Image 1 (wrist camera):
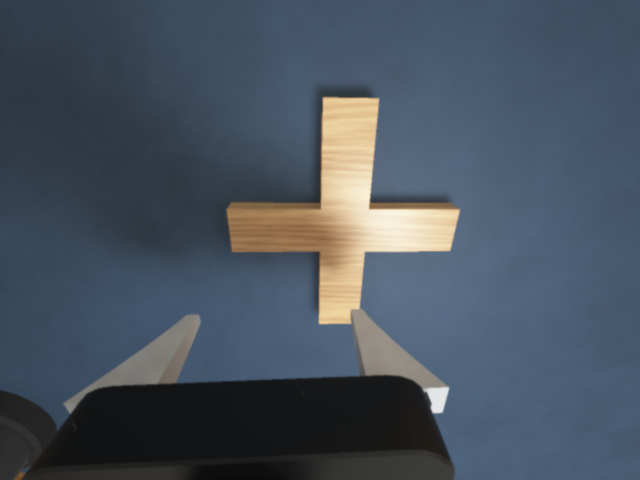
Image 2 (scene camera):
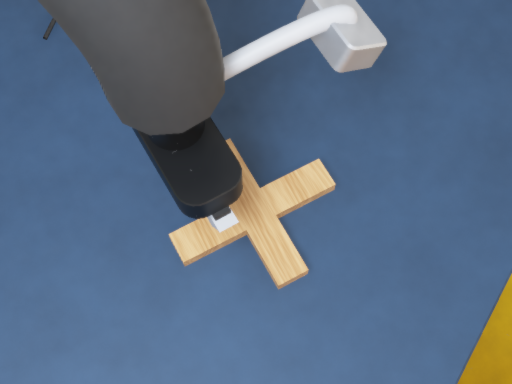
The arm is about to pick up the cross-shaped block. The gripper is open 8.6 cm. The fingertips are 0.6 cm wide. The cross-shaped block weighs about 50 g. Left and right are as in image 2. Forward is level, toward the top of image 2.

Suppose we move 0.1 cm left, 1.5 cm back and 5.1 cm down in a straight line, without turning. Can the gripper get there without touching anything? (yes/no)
no
